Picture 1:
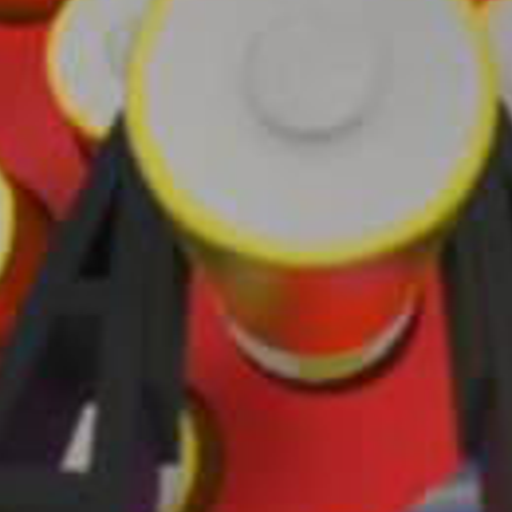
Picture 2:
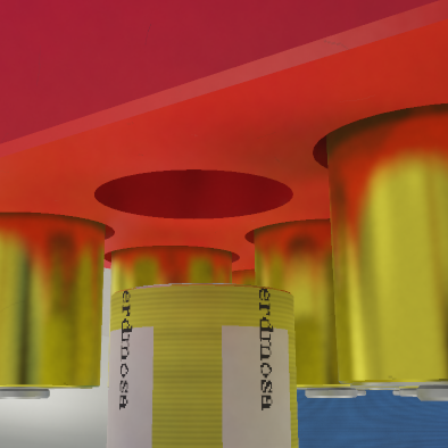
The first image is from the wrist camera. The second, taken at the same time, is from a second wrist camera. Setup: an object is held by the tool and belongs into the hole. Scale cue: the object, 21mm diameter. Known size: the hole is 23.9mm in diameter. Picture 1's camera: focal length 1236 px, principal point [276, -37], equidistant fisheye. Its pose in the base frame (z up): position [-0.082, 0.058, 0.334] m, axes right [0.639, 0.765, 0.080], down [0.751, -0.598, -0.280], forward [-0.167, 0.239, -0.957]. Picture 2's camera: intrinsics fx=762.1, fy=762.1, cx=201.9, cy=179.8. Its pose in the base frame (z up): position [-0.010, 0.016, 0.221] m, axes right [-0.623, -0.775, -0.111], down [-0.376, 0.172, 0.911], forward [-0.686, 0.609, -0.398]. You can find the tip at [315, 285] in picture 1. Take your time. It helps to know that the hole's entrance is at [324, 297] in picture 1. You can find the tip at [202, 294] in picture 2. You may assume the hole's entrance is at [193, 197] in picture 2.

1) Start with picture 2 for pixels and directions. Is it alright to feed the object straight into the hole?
Yes. It's lined up and straight, so push it straight in.
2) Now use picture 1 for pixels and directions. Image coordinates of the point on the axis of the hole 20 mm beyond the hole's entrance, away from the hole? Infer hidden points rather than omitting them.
[324, 268]
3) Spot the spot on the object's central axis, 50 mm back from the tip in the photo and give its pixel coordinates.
[312, 171]
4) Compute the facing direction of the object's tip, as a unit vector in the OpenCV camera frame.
[0.03, 0.41, 0.91]
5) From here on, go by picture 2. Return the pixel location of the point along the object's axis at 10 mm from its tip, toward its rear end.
[202, 383]
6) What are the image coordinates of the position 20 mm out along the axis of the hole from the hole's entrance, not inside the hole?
[193, 368]
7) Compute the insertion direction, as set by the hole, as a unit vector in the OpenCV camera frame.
[0.00, -0.96, 0.27]
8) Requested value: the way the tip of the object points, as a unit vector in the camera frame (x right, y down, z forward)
[0.00, -0.96, 0.27]
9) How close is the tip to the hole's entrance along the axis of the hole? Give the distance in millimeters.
11.7 mm
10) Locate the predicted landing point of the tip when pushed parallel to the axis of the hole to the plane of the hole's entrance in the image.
[202, 196]
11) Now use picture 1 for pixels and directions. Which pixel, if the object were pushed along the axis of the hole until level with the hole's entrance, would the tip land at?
[315, 301]
